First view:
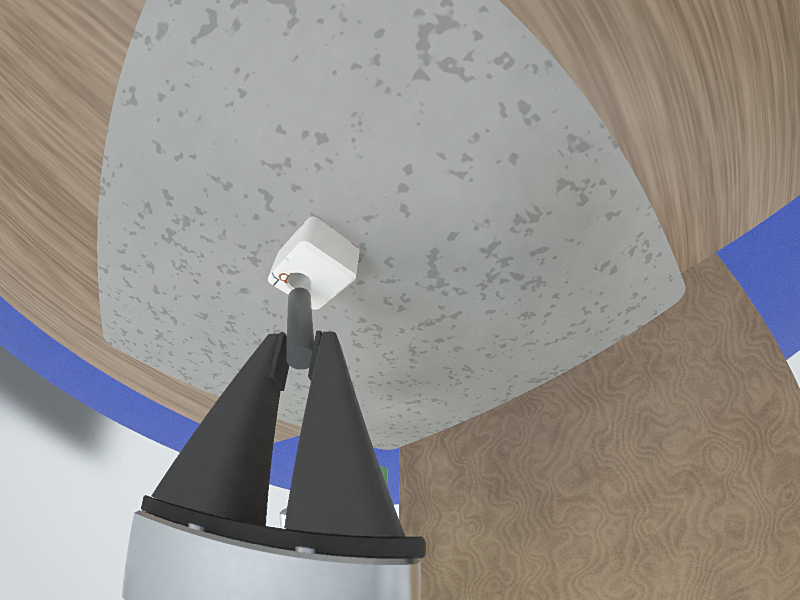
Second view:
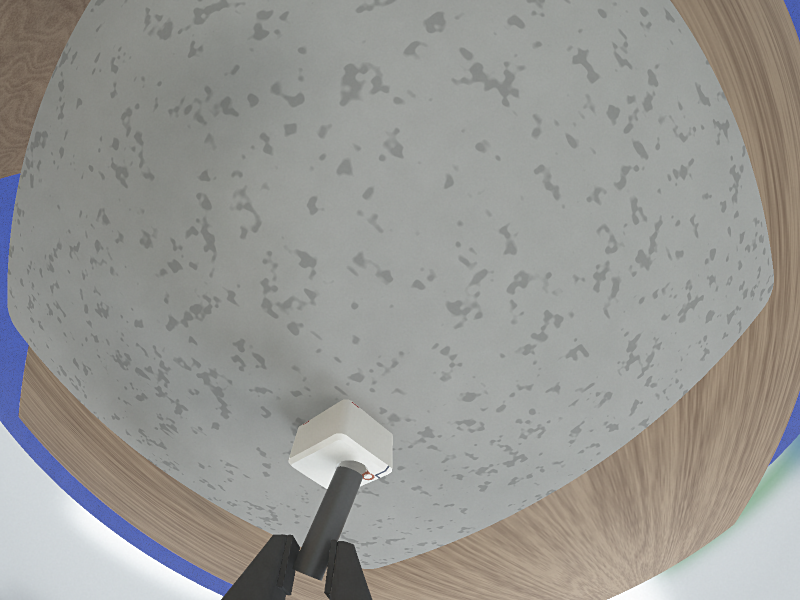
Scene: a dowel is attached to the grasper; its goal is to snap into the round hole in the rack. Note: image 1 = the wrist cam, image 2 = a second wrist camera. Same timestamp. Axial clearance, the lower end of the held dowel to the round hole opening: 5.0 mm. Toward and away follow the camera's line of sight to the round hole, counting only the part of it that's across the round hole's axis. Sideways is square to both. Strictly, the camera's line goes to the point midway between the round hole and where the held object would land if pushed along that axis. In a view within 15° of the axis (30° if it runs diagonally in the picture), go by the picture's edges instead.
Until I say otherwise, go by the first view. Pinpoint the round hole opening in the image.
(298, 283)
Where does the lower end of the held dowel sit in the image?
(299, 297)
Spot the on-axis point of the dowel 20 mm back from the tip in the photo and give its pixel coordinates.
(299, 320)
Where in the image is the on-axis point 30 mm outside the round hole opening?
(285, 332)
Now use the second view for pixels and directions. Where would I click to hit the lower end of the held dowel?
(349, 473)
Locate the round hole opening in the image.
(351, 470)
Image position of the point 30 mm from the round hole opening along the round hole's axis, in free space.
(344, 532)
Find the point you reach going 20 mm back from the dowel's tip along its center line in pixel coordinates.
(331, 516)
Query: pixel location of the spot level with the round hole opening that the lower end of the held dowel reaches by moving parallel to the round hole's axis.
(351, 463)
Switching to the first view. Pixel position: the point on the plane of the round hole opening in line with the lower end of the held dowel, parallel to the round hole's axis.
(301, 290)
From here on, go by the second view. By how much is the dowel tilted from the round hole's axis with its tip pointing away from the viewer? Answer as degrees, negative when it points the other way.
-16
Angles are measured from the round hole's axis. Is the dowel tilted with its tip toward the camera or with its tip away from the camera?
It's tilted 16° with its tip toward the camera.
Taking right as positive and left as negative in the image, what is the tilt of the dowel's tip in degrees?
14°
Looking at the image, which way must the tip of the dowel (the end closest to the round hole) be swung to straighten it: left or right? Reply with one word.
left
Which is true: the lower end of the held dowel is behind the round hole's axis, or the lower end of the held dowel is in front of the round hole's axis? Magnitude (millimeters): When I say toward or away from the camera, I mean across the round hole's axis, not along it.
5 mm in front
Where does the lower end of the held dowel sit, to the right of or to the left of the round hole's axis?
left
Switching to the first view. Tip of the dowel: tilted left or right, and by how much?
Left by 8°
